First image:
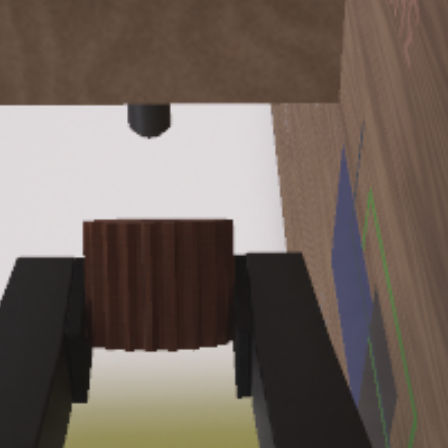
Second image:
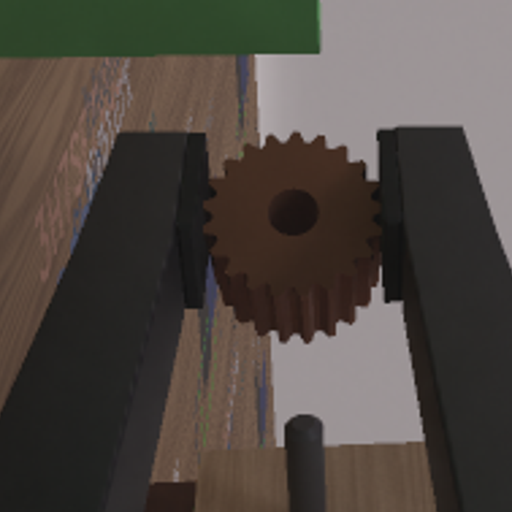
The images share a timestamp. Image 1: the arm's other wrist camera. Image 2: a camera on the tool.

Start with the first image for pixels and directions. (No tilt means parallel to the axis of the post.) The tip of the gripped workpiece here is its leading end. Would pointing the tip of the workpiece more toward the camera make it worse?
No
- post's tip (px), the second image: (303, 422)
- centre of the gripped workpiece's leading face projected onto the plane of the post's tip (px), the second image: (303, 369)
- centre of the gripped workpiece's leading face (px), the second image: (298, 265)
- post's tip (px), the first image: (150, 132)
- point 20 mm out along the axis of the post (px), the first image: (156, 255)
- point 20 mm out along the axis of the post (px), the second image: (298, 319)

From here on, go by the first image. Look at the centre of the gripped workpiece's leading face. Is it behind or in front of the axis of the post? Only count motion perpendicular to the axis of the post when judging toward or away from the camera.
behind
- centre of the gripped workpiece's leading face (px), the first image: (158, 220)
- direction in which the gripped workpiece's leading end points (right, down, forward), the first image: [-0.01, -0.99, -0.12]
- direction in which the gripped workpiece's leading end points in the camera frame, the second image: [-0.08, 0.41, 0.91]
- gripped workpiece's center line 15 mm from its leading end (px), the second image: (294, 224)
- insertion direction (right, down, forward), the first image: [0.03, -0.81, -0.59]
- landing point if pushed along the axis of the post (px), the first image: (152, 98)
